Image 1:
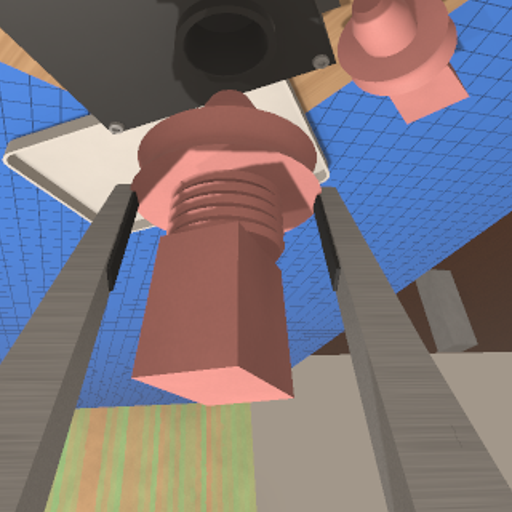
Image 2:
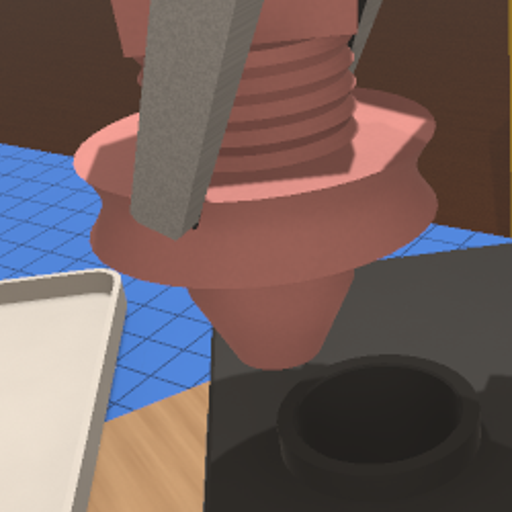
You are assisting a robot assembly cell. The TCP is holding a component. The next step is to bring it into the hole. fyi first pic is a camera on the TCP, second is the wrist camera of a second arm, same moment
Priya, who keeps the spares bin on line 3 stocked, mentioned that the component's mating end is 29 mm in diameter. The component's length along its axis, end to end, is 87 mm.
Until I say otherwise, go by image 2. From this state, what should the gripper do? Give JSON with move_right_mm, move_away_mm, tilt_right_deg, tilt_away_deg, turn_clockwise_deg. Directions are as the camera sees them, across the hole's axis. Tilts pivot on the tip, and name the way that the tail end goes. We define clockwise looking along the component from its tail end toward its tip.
{"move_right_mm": 16.1, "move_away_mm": -6.0, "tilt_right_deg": -2, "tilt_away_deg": -3, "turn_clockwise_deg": 0}
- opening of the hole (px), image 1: (226, 47)
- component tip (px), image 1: (229, 103)
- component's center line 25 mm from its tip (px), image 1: (228, 161)
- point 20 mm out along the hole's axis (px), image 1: (228, 87)
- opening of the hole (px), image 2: (377, 410)
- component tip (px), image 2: (279, 348)
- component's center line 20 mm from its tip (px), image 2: (267, 246)
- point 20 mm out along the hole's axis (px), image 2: (368, 315)
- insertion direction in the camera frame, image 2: [0.12, 0.83, 0.55]
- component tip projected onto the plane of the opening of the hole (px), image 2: (287, 402)
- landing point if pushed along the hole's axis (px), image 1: (228, 80)
